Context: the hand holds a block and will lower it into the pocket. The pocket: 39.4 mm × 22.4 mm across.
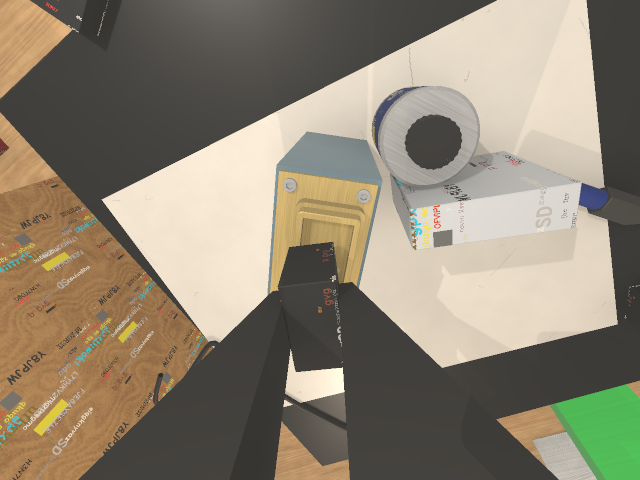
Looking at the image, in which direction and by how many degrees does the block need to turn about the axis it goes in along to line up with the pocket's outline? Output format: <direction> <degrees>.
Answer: clockwise 16

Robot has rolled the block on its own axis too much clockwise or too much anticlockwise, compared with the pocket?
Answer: anticlockwise

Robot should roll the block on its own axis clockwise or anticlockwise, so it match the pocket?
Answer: clockwise

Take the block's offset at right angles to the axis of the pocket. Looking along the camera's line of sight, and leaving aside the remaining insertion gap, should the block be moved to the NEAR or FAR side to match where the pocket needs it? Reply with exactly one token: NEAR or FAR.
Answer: NEAR

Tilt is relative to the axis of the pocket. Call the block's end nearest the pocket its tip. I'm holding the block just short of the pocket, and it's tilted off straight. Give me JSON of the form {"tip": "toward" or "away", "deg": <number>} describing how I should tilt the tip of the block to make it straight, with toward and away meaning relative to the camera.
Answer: {"tip": "toward", "deg": 5}

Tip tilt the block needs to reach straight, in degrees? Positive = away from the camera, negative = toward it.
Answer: -5°

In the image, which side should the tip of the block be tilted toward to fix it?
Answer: Right

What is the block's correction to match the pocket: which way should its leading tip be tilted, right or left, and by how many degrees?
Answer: Right, 3 degrees

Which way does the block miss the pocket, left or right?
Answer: left

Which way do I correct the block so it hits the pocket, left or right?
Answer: right
